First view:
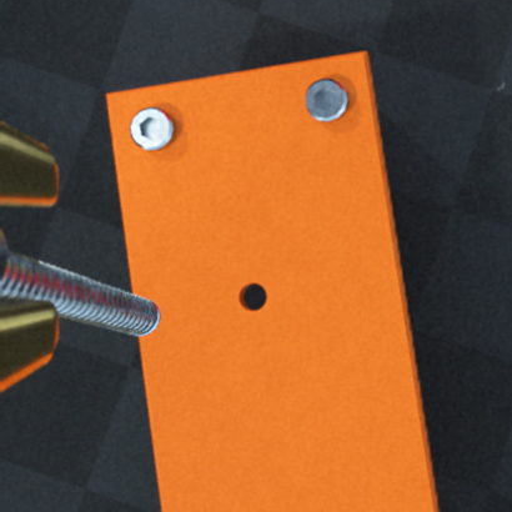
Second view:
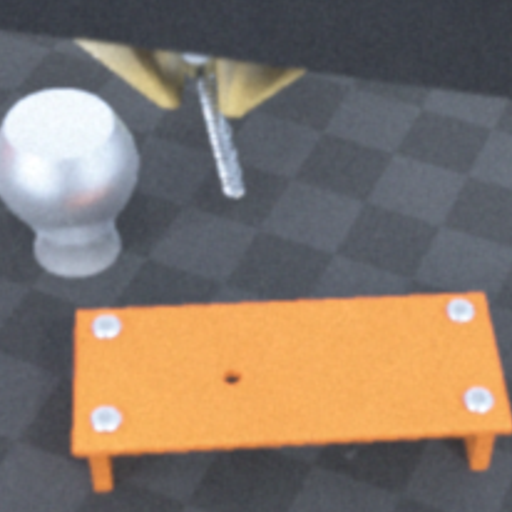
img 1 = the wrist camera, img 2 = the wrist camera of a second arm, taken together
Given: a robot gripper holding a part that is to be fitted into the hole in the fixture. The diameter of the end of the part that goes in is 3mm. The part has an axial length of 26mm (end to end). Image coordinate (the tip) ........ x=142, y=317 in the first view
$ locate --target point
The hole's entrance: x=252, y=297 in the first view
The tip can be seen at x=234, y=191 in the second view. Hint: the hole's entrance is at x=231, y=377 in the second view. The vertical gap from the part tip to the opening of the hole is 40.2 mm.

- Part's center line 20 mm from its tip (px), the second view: x=209, y=87
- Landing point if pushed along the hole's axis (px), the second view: x=239, y=362
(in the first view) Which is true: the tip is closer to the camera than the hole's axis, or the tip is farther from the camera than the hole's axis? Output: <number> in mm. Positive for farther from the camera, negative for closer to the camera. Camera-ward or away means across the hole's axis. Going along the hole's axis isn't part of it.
-3
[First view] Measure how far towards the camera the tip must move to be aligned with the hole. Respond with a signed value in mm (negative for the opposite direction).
-3
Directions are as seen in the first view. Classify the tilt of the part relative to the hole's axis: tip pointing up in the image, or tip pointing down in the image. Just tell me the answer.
Down
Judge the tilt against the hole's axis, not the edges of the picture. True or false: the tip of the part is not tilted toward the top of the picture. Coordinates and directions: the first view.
True
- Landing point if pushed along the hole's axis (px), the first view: x=281, y=305
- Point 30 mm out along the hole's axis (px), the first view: x=151, y=302
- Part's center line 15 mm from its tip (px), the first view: x=41, y=287
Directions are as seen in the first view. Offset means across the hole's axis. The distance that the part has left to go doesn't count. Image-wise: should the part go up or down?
Up
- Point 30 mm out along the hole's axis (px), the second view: x=227, y=254
